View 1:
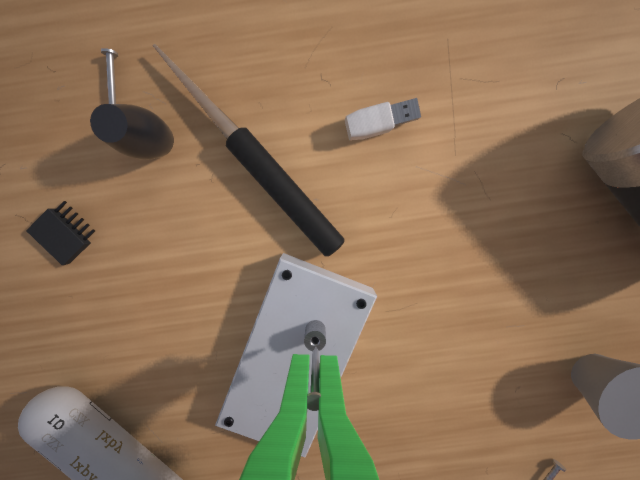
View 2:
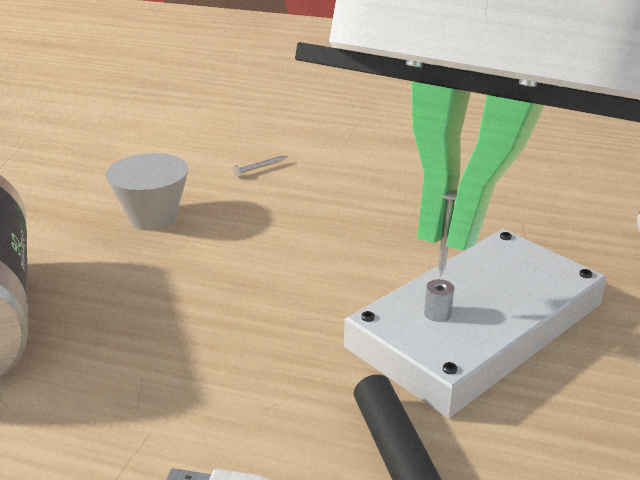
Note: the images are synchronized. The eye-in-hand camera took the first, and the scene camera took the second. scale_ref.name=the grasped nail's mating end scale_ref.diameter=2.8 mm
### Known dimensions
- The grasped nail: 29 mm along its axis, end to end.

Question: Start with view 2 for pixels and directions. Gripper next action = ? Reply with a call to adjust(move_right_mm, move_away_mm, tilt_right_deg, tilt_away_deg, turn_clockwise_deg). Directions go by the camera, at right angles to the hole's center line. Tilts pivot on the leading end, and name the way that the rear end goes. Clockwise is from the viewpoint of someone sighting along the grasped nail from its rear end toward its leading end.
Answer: adjust(0.4, -0.4, -2, -6, 0)

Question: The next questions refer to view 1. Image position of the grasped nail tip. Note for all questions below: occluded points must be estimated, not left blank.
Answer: (316, 346)

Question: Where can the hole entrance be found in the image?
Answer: (315, 341)

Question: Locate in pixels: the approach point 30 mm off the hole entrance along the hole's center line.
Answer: (313, 386)

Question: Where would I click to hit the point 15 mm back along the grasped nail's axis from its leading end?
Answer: (315, 371)

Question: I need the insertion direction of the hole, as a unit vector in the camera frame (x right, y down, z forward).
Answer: [0.00, -0.15, 0.99]

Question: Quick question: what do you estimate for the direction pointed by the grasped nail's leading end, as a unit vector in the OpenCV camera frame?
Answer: [0.00, -0.25, 0.97]

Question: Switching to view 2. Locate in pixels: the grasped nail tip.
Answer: (440, 276)

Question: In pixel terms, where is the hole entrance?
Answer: (440, 287)

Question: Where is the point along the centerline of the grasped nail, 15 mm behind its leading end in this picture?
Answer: (445, 234)

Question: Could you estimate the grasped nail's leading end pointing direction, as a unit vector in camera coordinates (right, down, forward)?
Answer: [-0.05, 0.89, 0.45]

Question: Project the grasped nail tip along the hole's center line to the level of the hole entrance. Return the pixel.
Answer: (439, 286)

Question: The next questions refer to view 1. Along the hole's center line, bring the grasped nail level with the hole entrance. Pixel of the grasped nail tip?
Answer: (316, 341)
